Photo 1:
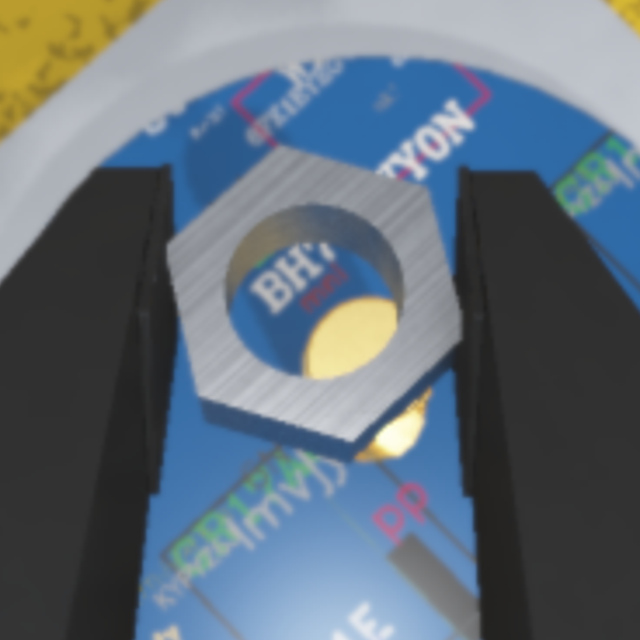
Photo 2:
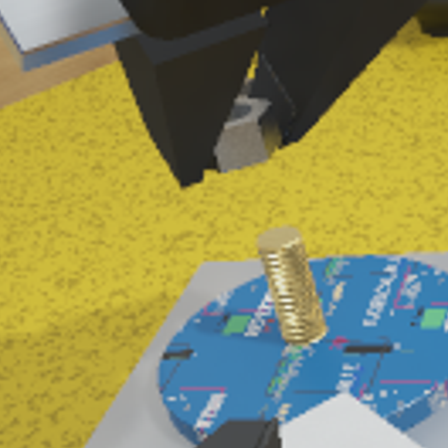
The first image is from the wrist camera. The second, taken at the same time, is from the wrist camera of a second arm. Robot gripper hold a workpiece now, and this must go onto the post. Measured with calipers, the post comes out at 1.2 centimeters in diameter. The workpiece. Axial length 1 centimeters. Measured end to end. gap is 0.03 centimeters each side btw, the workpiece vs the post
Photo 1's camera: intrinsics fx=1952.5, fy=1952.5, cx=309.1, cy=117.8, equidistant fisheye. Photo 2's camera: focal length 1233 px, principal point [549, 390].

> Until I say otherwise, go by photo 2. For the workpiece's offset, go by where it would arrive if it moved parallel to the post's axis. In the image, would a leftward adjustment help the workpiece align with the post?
No
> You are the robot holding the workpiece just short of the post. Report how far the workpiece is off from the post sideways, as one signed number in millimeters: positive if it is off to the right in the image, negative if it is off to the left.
-3.9 mm
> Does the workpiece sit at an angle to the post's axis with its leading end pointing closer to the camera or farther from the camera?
Closer
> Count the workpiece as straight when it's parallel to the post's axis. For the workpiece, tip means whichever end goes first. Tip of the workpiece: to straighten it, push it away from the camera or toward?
Away
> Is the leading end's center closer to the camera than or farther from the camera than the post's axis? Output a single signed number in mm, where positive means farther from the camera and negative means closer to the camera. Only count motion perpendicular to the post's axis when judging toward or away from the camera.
-2.9
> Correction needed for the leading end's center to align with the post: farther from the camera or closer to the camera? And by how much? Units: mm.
Farther, 2.9 mm
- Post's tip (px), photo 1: [370, 360]
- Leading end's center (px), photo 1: [313, 324]
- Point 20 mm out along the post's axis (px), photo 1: [374, 320]
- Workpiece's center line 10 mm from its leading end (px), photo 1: [314, 290]
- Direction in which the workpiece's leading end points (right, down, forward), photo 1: [-0.01, 0.33, 0.94]
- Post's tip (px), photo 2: [278, 237]
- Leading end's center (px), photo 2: [237, 154]
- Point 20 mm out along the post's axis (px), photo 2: [257, 165]
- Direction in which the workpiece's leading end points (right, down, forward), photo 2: [0.13, 0.83, 0.55]
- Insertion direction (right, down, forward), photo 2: [0.11, 0.79, 0.60]
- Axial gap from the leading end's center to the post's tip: 25.0 mm
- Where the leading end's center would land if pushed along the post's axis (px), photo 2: [264, 246]
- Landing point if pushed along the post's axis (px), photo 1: [317, 374]
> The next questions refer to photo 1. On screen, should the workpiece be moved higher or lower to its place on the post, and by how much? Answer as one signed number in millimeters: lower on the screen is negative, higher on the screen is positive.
+1.2 mm
